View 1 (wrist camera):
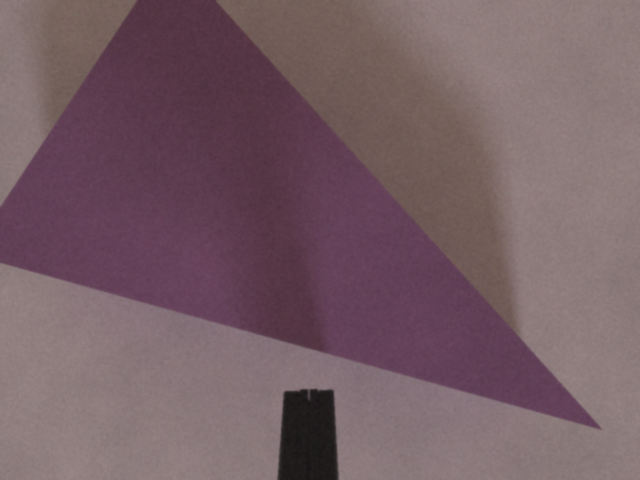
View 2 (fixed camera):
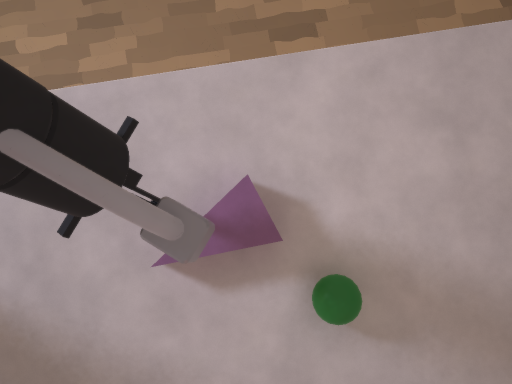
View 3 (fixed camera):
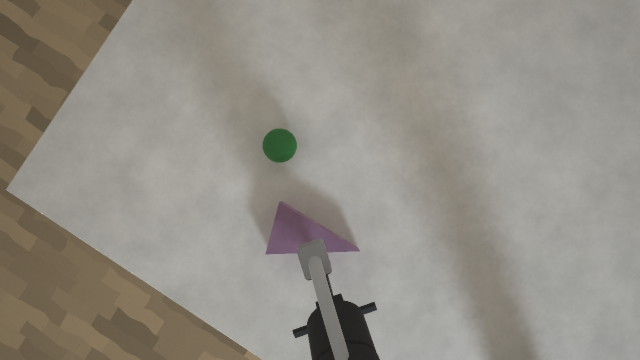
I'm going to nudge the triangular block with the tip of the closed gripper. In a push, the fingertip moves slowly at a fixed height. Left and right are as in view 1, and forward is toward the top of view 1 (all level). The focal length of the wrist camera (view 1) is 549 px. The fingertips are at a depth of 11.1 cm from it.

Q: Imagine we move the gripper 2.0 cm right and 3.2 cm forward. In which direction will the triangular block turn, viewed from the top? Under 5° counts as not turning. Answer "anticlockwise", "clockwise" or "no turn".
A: anticlockwise

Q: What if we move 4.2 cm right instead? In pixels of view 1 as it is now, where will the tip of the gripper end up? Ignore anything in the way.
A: (519, 433)
